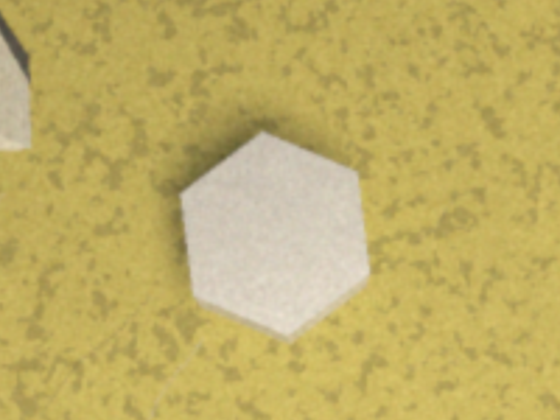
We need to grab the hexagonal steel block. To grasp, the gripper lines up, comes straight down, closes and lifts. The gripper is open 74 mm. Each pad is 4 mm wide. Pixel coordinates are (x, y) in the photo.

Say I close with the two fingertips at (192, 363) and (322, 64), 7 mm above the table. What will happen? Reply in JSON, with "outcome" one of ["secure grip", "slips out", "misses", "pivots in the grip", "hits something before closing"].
{"outcome": "secure grip"}
